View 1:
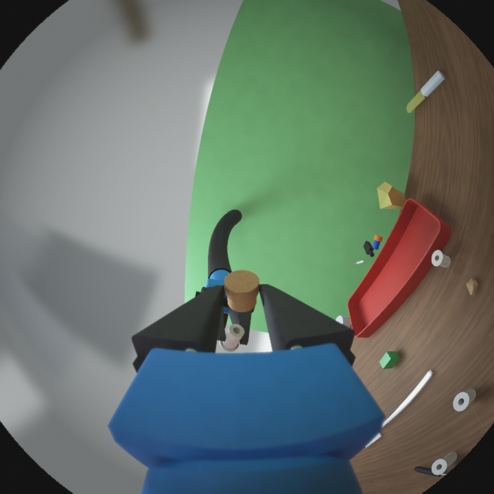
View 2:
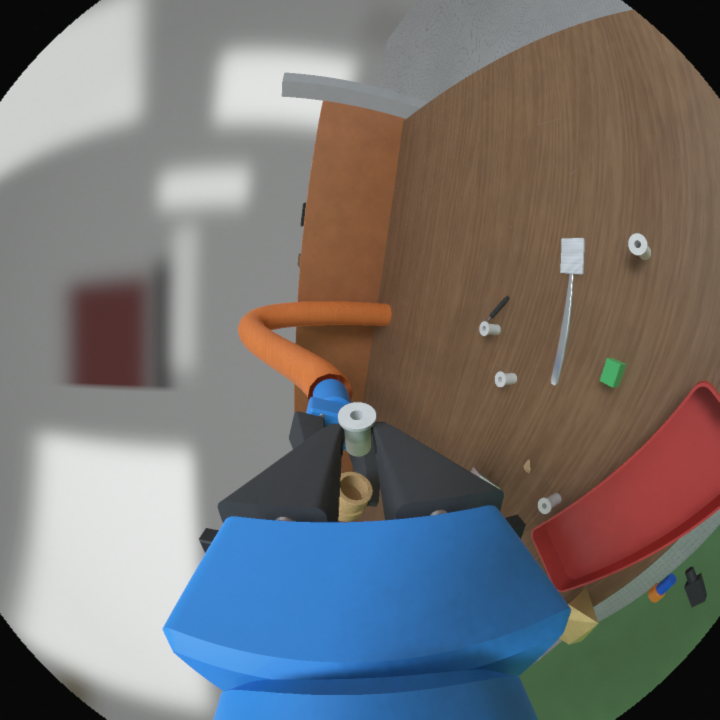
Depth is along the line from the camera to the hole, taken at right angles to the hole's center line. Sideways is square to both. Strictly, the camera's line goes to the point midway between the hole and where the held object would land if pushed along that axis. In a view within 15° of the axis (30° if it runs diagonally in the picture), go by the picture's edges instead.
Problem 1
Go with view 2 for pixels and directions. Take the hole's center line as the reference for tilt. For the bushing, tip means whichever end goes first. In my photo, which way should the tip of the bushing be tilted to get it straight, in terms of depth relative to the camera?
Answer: Toward the camera
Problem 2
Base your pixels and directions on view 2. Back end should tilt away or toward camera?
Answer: away
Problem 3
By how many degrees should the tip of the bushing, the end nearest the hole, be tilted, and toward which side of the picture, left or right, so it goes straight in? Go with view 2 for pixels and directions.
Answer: 18° to the left
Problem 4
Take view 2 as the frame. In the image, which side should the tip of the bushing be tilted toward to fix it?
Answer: Left
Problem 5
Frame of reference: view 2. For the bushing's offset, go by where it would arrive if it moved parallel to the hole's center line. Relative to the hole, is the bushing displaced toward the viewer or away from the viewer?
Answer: Away from the viewer
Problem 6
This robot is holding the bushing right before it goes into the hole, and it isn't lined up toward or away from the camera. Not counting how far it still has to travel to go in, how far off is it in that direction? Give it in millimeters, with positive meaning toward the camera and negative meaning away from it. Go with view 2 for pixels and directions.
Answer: -8.5 mm
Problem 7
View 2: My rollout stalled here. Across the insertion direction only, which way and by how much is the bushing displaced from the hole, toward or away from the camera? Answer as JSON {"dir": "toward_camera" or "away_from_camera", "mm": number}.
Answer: {"dir": "away_from_camera", "mm": 8.5}
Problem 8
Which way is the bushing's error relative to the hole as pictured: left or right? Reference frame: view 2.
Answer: Left
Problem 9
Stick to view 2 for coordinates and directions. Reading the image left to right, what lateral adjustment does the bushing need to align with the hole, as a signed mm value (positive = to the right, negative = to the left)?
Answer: +10.2 mm
